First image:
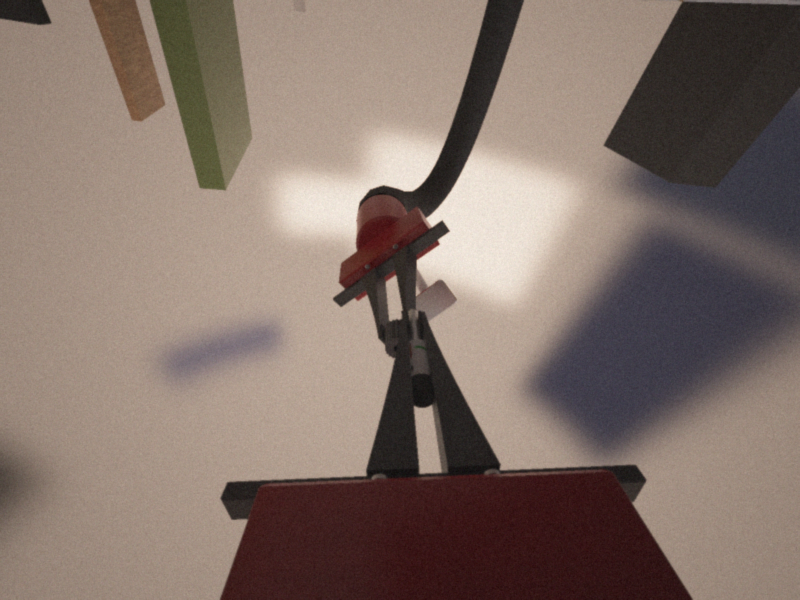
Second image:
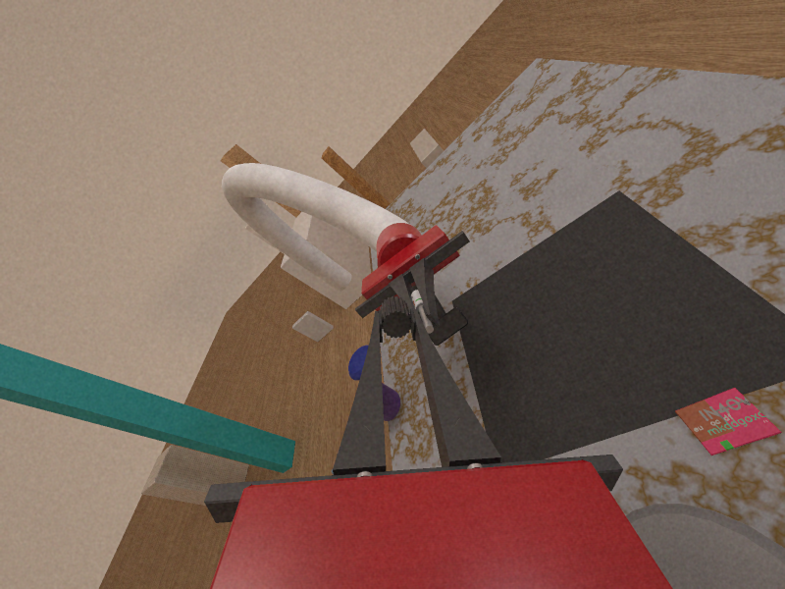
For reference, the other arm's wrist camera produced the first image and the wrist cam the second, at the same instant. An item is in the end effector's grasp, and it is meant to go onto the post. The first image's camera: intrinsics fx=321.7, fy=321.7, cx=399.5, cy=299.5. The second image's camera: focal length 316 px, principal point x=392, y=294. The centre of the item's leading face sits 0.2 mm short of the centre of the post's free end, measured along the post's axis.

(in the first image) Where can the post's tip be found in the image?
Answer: x=412, y=313
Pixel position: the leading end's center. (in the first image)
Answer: x=398, y=348
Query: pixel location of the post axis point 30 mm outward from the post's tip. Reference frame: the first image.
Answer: x=409, y=290
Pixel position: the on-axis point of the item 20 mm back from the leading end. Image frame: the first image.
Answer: x=397, y=331
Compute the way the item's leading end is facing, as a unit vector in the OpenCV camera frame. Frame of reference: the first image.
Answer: [0.02, 0.50, -0.87]
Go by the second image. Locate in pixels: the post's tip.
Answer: x=429, y=329
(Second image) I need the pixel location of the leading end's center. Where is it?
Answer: x=394, y=308
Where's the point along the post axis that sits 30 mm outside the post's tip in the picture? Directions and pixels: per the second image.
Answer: x=437, y=353
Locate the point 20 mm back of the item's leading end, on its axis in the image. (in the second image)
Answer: x=396, y=322
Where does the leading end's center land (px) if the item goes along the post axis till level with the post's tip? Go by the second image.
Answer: x=394, y=308
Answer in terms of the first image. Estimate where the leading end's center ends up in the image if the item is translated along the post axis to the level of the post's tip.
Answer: x=398, y=348
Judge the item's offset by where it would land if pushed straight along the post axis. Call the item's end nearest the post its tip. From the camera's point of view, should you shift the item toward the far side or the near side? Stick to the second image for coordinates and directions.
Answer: The far side
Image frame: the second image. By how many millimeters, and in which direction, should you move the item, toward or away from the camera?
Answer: 22 mm away from the camera
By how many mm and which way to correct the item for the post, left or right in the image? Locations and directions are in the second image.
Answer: 19 mm right
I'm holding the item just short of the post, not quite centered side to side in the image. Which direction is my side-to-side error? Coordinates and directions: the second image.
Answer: Leftward.
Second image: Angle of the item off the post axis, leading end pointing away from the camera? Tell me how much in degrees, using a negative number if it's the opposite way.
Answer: 0
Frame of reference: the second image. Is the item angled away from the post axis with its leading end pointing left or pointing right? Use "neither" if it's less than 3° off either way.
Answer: neither
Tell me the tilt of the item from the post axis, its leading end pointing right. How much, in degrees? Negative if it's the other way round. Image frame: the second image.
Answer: -1
